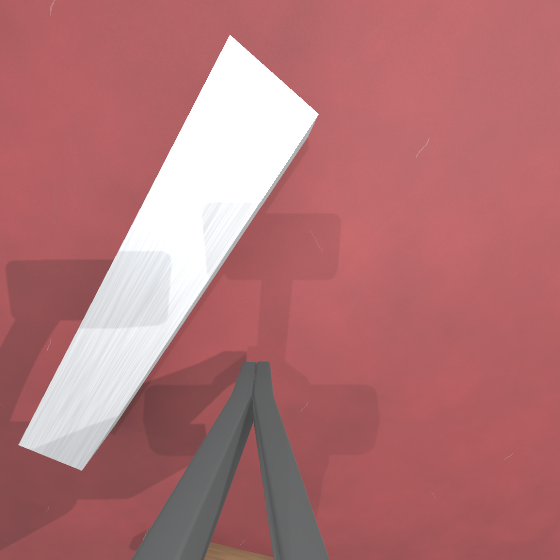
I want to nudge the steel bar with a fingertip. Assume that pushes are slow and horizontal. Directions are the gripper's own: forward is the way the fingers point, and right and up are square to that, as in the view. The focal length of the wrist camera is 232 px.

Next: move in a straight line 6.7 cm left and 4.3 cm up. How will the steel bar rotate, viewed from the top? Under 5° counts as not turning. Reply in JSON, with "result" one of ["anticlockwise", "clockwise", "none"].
{"result": "clockwise"}
